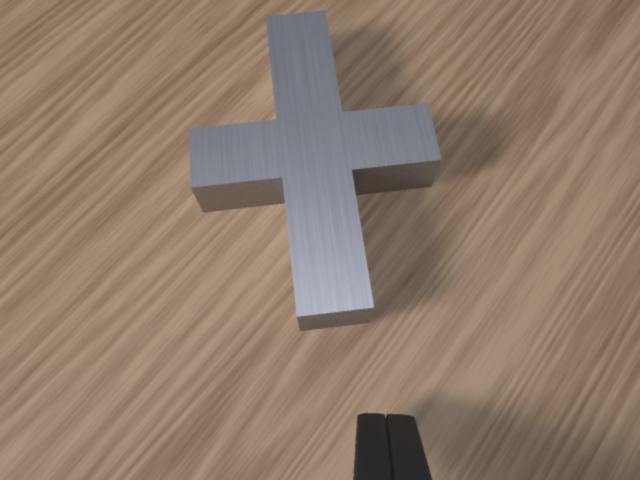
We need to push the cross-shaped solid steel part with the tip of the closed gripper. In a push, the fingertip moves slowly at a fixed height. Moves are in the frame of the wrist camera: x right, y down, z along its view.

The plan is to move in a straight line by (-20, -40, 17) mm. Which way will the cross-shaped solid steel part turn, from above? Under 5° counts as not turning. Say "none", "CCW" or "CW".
CW

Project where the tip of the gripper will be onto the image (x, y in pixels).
(292, 234)

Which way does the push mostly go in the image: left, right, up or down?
up

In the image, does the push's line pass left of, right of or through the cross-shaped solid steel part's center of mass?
Left of it

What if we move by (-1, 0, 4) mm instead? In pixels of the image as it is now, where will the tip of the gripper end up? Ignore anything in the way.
(376, 416)
